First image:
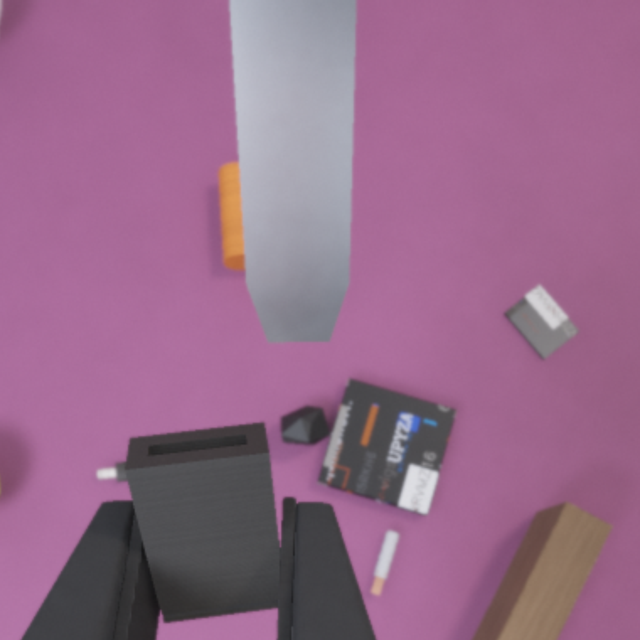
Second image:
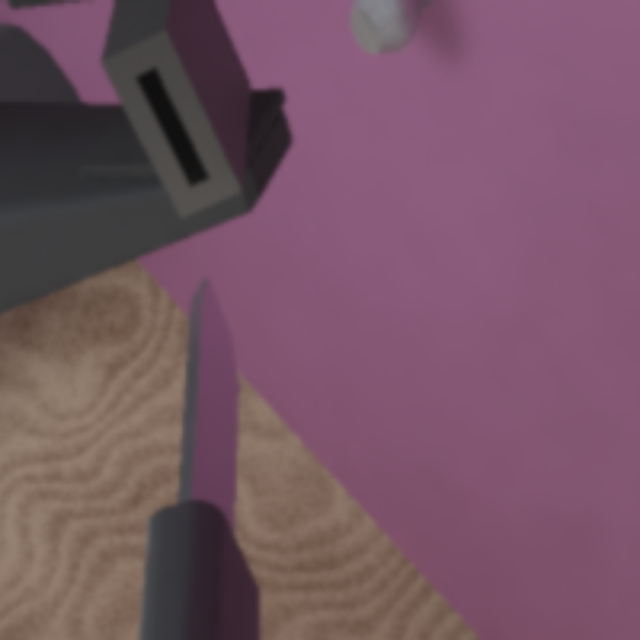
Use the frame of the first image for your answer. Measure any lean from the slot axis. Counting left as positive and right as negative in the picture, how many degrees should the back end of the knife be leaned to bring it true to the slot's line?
3°
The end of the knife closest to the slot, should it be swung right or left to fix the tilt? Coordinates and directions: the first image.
It should be swung right.
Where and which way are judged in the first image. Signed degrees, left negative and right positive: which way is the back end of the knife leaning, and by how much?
+3°
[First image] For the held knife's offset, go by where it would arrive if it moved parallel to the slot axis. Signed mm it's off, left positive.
-16 mm
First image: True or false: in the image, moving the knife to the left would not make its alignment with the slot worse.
True
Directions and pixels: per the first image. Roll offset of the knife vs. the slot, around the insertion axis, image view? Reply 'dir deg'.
cw 7
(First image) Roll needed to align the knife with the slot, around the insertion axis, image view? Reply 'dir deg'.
ccw 7
